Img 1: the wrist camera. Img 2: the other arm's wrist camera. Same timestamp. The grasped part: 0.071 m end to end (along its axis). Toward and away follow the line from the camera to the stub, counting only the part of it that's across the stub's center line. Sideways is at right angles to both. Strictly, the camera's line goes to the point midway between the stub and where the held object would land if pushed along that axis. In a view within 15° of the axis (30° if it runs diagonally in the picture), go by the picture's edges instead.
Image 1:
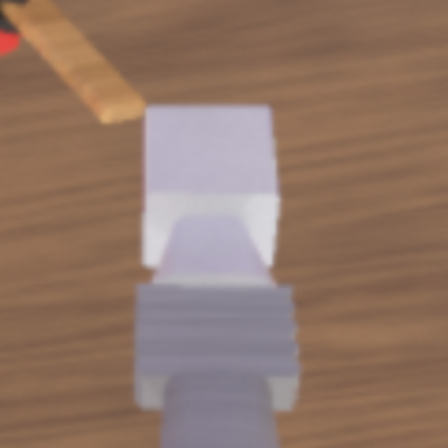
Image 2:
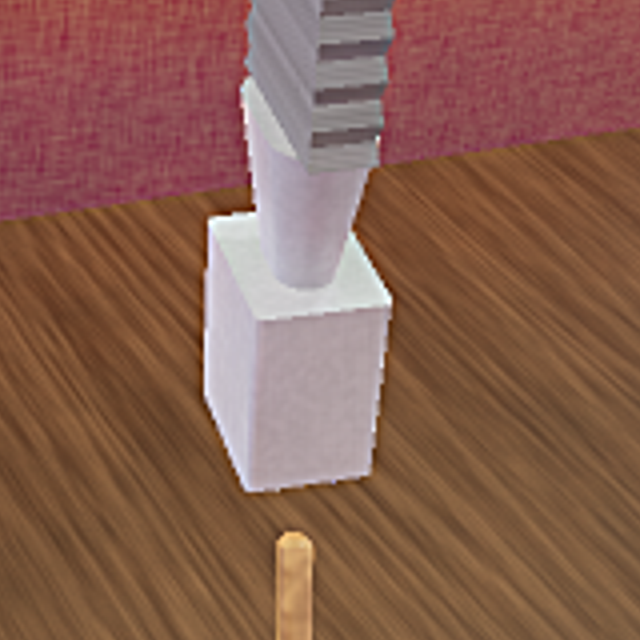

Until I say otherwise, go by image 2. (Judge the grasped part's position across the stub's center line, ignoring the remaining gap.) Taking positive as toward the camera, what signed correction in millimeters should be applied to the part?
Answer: +5.8 mm
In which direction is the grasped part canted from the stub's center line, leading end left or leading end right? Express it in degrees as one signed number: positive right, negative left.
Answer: -3.8
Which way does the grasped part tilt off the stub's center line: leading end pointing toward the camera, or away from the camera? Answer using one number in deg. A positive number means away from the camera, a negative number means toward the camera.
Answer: +33.4
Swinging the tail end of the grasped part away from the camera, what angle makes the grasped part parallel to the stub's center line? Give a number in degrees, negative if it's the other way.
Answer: +33.4
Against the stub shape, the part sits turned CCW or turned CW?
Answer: CCW
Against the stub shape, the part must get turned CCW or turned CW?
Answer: CW
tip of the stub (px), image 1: (126, 115)
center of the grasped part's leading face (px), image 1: (205, 141)
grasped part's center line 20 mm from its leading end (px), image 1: (211, 259)
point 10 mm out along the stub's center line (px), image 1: (175, 168)
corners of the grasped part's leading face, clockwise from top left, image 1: (145, 104), (271, 104), (264, 178), (142, 177)
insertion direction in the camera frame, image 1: [-0.51, -0.69, 0.51]
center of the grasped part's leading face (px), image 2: (284, 432)
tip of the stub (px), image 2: (295, 535)
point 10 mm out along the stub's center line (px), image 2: (295, 401)
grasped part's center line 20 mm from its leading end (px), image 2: (302, 201)
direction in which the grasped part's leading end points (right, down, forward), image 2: [-0.01, 0.68, 0.73]
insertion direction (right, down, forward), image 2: [0.02, 0.97, 0.23]
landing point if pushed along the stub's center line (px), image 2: (284, 526)
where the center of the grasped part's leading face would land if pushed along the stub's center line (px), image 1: (169, 103)
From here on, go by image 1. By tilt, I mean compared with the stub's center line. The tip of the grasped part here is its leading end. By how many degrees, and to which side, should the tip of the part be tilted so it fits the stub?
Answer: 23.3° to the left
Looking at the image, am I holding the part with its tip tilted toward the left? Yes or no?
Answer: No
